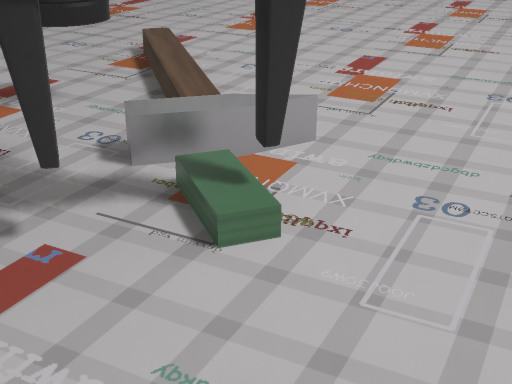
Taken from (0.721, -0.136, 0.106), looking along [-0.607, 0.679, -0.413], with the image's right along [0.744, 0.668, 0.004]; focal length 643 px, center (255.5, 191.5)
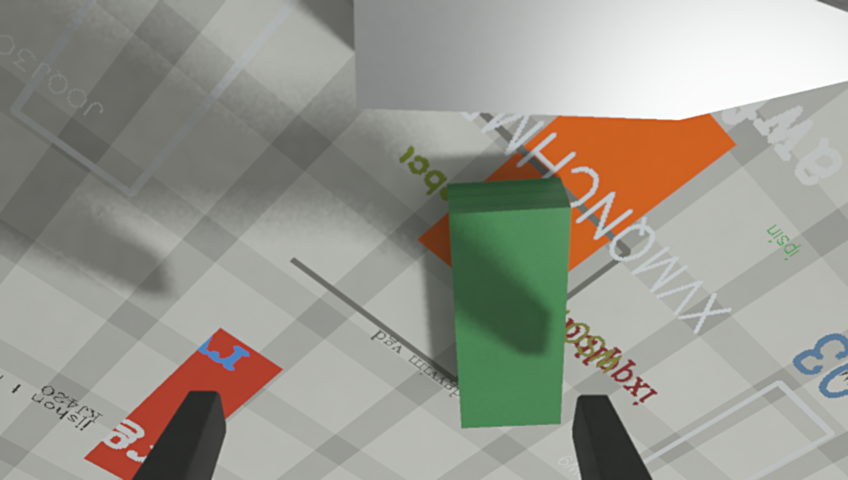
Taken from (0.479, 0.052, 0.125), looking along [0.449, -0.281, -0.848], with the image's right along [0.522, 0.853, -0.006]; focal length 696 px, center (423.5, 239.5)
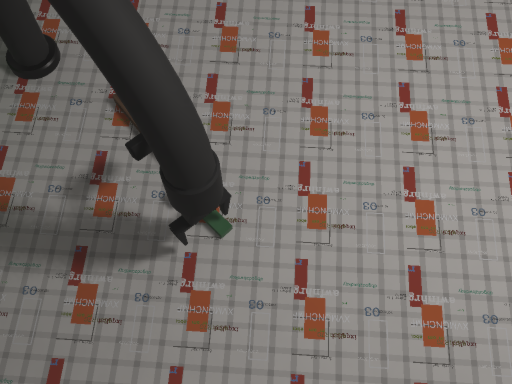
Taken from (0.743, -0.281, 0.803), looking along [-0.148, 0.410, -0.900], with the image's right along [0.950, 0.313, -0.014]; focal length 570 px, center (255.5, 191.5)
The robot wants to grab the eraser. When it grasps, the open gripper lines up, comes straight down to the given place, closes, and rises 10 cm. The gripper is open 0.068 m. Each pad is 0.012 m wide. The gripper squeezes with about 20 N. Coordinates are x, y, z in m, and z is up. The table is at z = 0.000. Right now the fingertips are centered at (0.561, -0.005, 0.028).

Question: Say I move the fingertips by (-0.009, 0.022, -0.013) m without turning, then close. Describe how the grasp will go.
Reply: The fingers miss it, and close on air.

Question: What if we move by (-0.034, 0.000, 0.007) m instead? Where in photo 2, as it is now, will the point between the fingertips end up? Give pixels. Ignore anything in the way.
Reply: (284, 314)

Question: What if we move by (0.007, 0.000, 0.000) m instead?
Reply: (417, 432)
